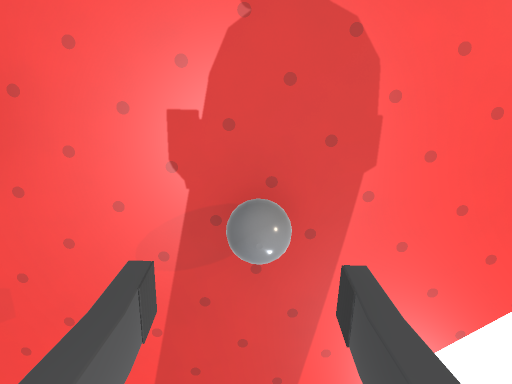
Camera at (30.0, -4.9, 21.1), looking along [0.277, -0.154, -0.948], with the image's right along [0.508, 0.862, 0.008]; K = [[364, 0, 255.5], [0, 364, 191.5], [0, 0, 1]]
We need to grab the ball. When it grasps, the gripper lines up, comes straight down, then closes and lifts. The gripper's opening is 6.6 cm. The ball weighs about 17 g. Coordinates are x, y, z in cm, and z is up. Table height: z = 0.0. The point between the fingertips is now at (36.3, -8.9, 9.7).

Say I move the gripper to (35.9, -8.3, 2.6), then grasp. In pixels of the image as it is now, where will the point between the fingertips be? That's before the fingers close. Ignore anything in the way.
(254, 203)

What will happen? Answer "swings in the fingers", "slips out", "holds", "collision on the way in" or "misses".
slips out
